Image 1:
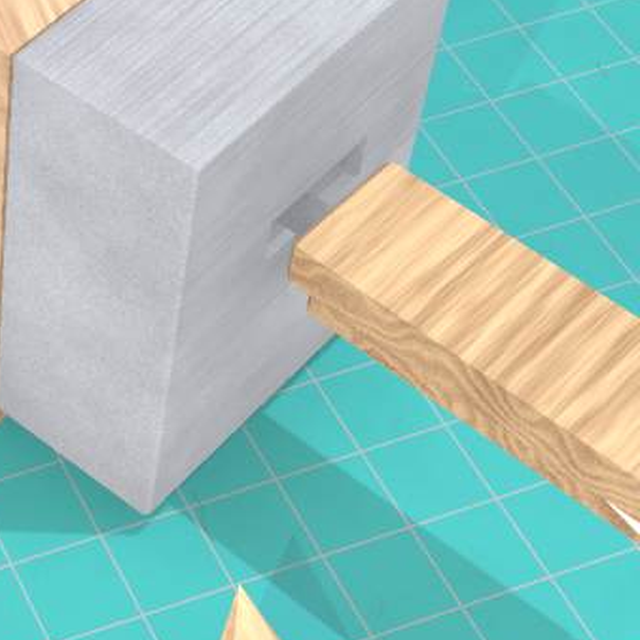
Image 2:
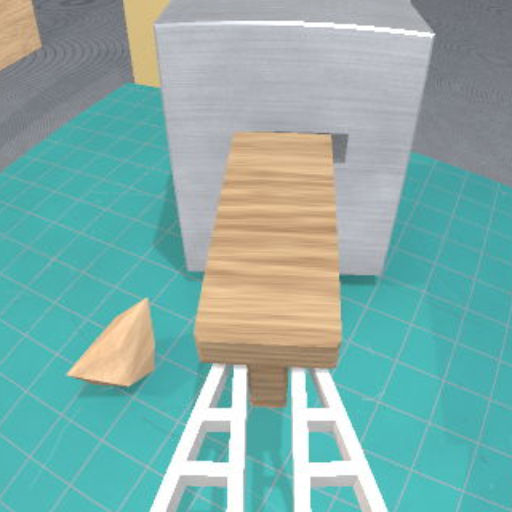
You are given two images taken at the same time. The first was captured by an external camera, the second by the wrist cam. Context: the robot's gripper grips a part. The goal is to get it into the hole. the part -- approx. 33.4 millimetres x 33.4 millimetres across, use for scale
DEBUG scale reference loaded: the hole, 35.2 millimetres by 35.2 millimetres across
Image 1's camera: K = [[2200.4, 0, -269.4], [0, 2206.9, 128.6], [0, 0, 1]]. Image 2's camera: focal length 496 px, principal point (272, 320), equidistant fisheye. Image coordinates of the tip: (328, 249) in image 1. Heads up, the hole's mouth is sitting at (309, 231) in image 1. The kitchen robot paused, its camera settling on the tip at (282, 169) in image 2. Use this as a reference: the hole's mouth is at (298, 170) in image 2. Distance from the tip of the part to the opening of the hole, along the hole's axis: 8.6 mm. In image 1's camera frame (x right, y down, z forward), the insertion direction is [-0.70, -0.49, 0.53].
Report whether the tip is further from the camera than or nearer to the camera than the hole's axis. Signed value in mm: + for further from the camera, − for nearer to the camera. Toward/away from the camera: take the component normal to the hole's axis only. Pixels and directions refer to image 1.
-9.0
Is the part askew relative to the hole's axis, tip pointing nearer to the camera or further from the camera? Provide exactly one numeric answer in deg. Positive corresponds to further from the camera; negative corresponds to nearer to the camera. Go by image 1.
0
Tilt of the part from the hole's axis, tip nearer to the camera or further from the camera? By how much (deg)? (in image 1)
0°
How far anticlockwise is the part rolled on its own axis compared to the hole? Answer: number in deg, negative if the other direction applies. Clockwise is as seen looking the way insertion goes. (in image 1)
1
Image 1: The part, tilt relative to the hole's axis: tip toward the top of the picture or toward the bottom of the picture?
up
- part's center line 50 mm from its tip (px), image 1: (525, 382)
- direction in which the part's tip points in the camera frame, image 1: [-0.67, -0.52, 0.53]
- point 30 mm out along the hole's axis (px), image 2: (300, 220)
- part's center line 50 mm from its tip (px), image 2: (275, 268)
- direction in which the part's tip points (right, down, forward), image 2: [0.06, -0.80, 0.60]
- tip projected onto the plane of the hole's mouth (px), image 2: (282, 156)
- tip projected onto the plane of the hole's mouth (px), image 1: (295, 229)
